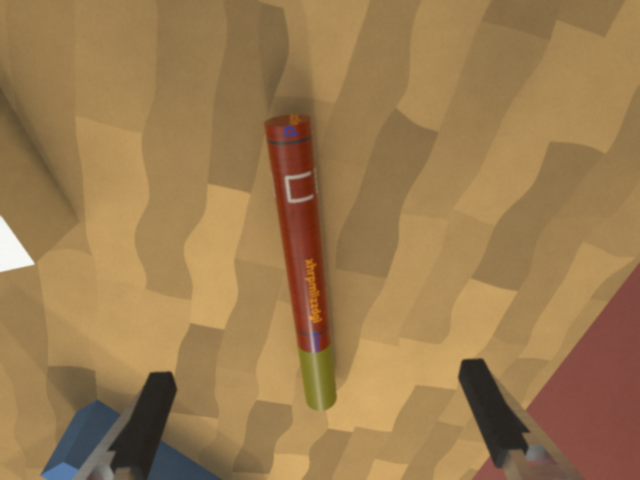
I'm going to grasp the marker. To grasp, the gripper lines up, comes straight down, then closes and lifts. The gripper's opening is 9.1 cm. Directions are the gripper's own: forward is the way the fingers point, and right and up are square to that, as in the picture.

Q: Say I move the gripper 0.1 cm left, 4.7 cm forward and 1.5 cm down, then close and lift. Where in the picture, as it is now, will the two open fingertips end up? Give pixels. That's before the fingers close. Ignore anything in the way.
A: (210, 318) and (416, 310)

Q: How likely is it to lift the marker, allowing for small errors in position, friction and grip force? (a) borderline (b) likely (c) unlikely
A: a
